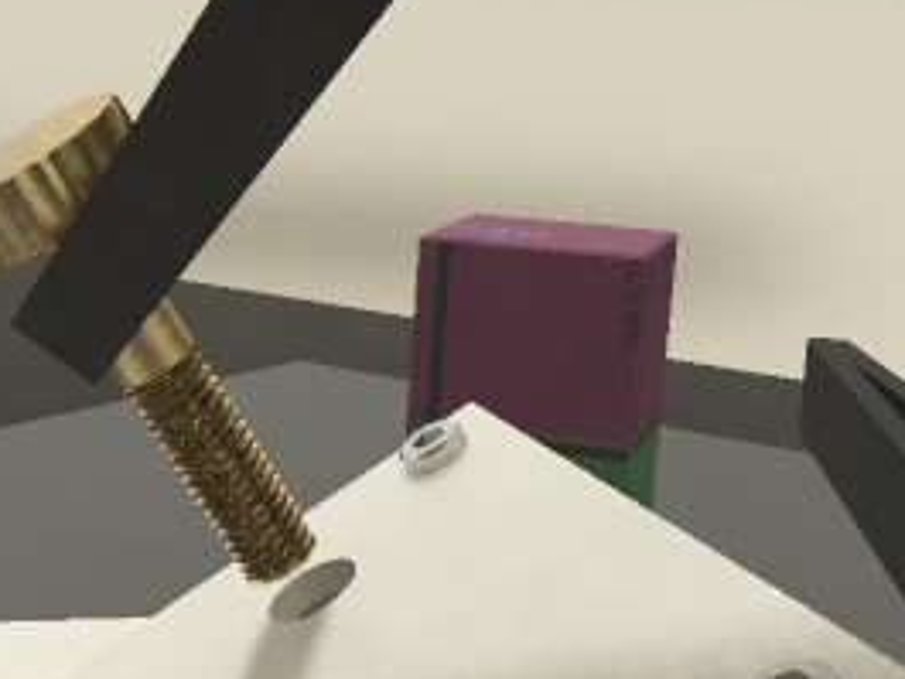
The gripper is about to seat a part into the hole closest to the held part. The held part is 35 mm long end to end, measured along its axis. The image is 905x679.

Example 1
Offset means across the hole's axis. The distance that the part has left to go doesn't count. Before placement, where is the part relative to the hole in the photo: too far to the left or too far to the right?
It's too far to the left.
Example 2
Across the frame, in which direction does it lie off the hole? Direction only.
left
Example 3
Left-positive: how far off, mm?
1 mm
